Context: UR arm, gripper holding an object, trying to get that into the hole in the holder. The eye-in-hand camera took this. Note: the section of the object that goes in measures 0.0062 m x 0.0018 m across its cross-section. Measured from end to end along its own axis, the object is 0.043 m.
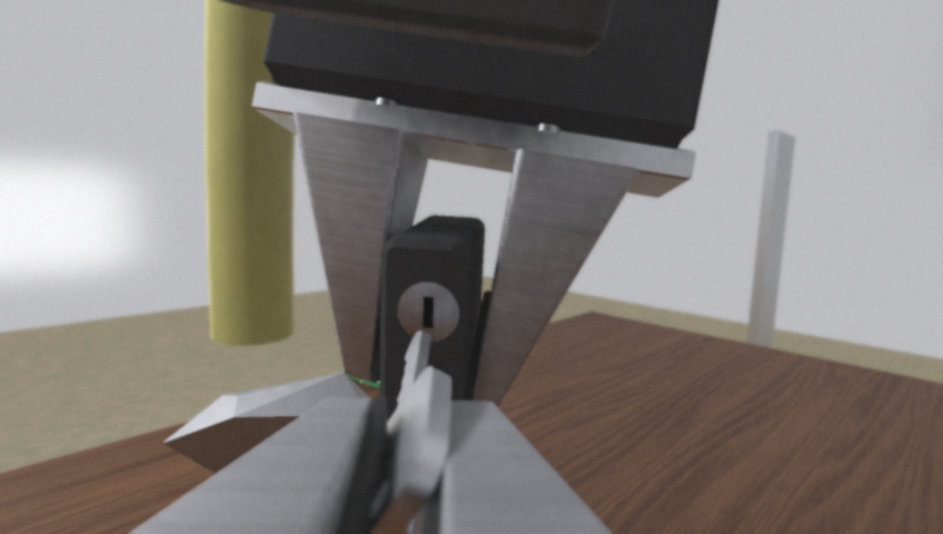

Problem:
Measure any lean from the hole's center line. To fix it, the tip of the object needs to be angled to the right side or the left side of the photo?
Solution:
It needs to be angled to the right side.

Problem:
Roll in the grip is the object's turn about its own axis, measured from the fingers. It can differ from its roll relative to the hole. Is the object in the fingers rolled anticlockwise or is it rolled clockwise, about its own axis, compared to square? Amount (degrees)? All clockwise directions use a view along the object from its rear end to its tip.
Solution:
clockwise, 29°

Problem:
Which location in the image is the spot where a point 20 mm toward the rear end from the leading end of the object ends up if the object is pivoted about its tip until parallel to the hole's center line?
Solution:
(389, 386)

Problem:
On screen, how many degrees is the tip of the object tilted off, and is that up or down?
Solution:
8°, up

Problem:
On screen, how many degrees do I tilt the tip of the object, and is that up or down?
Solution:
8°, down

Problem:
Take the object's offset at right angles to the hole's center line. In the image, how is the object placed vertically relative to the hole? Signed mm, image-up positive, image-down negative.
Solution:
-3 mm

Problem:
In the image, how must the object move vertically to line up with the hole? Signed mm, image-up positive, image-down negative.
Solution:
+3 mm

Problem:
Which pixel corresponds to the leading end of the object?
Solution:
(419, 337)

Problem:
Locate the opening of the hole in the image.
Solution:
(428, 312)

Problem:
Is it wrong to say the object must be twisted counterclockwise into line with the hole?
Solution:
No

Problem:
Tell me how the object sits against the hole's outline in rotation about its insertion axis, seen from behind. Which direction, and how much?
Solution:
Clockwise, 29 degrees

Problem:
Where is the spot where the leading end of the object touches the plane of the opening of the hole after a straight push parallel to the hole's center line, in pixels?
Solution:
(426, 325)

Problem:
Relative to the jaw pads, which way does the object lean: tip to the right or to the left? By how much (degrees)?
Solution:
0°

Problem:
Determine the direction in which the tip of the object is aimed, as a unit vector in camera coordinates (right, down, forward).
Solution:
[-0.01, -0.35, 0.94]
